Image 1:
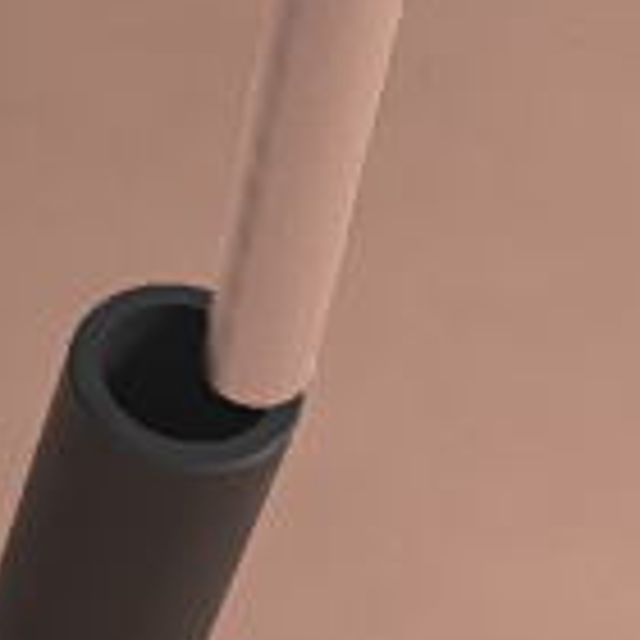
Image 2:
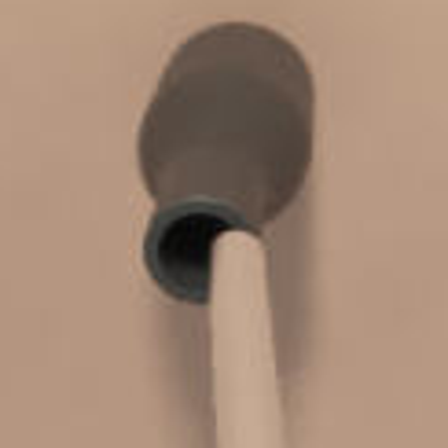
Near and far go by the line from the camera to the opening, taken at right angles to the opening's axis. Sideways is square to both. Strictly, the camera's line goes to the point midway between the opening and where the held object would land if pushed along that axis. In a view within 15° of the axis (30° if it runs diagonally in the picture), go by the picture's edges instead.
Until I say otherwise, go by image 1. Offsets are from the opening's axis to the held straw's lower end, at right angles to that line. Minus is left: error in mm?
4.1 mm
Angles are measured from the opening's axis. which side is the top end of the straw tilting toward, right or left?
left
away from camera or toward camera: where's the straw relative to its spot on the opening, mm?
toward camera, 4.7 mm
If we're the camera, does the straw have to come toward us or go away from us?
away from us
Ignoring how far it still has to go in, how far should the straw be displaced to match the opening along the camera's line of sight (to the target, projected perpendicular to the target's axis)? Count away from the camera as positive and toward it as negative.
+4.7 mm
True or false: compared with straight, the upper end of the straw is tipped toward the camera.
True
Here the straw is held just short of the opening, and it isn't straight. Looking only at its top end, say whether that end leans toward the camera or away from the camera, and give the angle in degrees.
Toward the camera, 7°
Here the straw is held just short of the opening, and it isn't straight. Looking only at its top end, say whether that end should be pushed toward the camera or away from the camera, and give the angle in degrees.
Away from the camera, 7°
